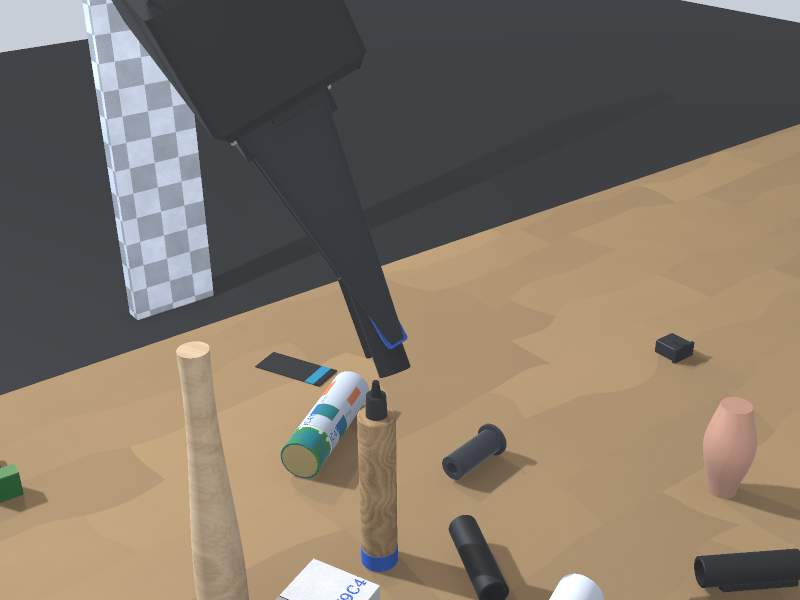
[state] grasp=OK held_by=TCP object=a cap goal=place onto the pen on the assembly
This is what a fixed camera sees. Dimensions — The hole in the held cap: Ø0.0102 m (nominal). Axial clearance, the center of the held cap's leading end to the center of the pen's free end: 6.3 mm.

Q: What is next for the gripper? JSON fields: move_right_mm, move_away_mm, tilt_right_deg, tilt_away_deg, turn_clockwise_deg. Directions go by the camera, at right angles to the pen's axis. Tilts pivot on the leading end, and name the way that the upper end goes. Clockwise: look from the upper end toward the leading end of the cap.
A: {"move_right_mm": -7.9, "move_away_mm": 3.3, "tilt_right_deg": 19, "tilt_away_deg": -27, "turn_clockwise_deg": 0}
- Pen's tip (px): [375, 381]
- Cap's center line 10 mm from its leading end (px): [386, 348]
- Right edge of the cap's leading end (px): [411, 366]
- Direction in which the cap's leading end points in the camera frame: [0.34, 0.94, 0.02]
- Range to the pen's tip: 40.0 cm
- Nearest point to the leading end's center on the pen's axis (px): [375, 368]
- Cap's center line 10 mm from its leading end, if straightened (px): [395, 350]
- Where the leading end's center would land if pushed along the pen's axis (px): [395, 385]
